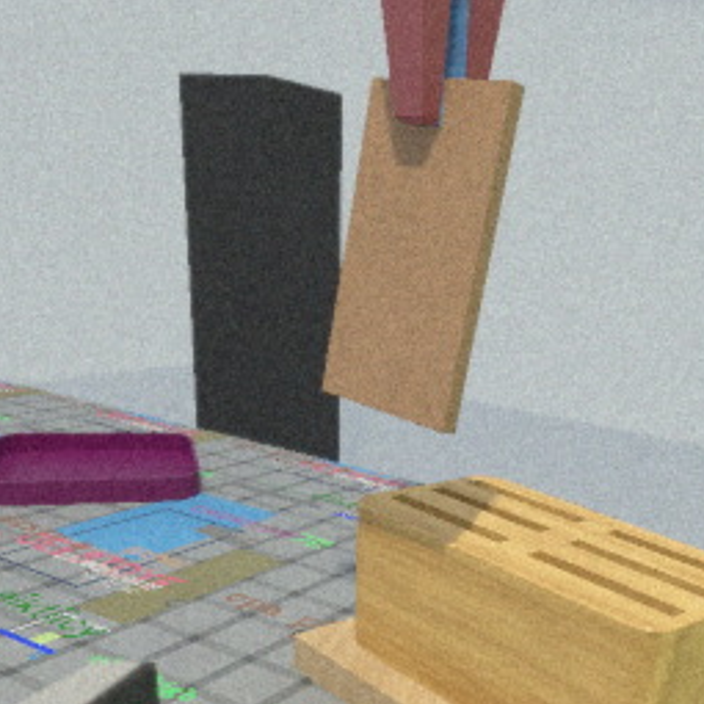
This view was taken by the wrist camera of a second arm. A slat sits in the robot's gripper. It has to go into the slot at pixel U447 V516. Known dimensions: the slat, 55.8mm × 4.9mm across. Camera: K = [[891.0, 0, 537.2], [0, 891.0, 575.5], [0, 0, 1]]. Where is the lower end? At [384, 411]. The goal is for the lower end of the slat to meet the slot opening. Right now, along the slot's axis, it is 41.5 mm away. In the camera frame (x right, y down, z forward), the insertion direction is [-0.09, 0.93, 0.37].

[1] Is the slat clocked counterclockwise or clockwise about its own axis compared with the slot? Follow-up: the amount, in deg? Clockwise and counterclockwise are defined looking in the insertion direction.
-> counterclockwise, 2 degrees
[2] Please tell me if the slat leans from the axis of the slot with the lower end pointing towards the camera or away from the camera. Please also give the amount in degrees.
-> towards, 5 degrees
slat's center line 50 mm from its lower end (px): [416, 237]
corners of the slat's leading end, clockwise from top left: [321, 390], [334, 392], [454, 434], [442, 433]
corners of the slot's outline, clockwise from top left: [388, 496], [403, 494], [512, 539], [497, 542]
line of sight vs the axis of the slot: 72 degrees
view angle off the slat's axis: 83 degrees
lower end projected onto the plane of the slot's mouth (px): [381, 542]
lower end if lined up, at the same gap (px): [454, 397]
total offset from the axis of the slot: 35.8 mm
